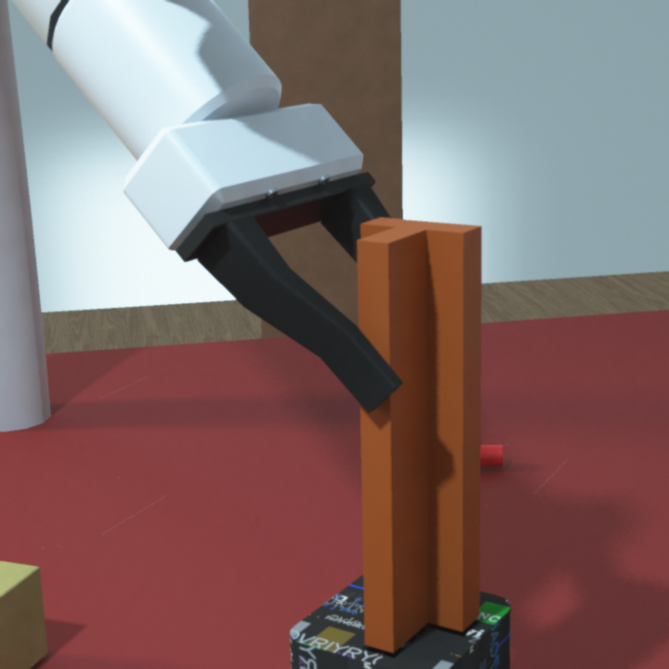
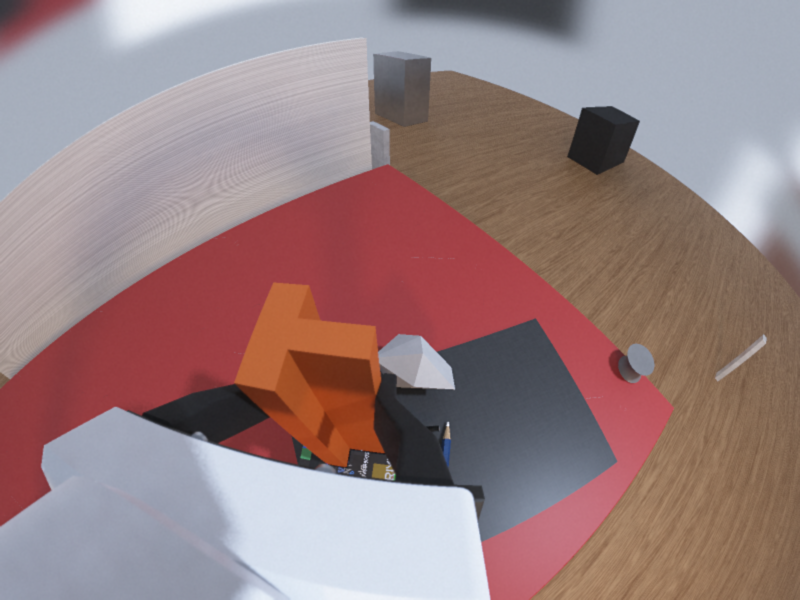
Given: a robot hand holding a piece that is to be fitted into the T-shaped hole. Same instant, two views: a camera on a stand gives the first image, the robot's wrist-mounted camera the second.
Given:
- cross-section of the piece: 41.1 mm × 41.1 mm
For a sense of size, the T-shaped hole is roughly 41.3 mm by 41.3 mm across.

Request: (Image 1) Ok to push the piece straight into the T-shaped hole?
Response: Yes. It's lined up and straight, so guide it straight in.
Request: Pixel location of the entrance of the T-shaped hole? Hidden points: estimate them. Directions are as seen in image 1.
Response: (406, 628)
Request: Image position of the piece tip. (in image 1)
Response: (406, 625)
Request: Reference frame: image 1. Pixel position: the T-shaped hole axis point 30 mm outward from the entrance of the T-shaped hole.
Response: (405, 555)
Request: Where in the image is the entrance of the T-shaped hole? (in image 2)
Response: (359, 442)
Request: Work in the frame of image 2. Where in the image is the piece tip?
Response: (358, 441)
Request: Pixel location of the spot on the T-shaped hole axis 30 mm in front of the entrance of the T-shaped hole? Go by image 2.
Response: (354, 432)
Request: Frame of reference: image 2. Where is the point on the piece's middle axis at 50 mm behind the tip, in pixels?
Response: (349, 423)
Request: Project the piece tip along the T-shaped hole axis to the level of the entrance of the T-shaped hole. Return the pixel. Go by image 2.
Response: (359, 442)
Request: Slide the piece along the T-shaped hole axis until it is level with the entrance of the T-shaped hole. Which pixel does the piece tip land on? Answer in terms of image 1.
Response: (406, 628)
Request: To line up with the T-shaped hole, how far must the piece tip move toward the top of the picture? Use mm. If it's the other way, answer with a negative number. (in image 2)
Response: 0.0
